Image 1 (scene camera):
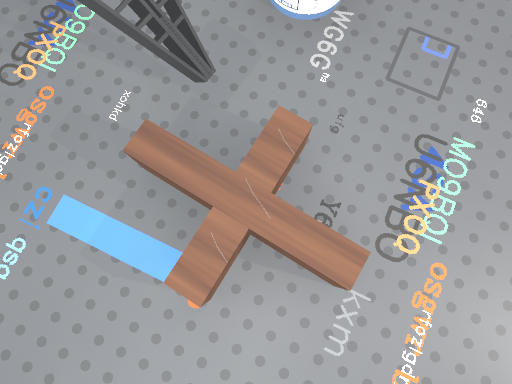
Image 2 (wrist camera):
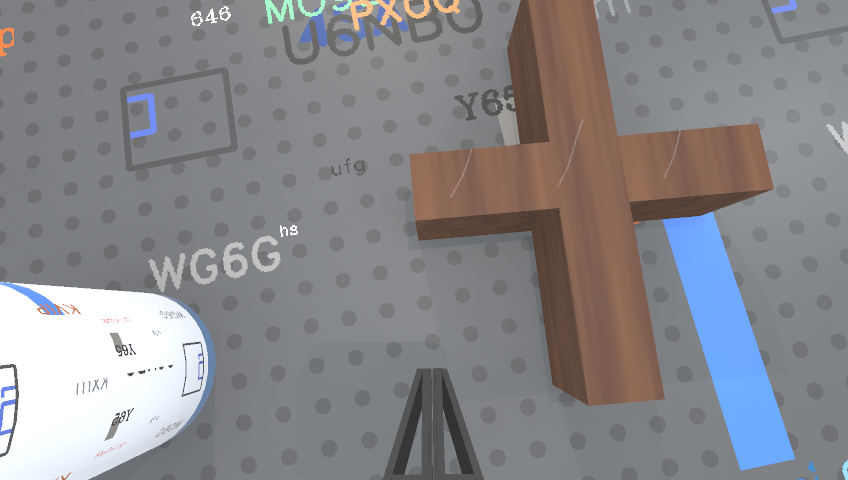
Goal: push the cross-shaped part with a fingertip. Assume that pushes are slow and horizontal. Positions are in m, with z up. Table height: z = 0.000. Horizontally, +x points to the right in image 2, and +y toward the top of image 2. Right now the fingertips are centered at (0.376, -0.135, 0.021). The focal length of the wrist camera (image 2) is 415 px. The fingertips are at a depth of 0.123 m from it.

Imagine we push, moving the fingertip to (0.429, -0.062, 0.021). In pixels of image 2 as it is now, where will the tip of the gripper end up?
(594, 150)

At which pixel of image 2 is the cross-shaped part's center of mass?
(570, 188)

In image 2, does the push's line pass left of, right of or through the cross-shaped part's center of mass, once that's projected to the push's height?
Through it

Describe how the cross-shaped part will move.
It slides along with almost no turn.
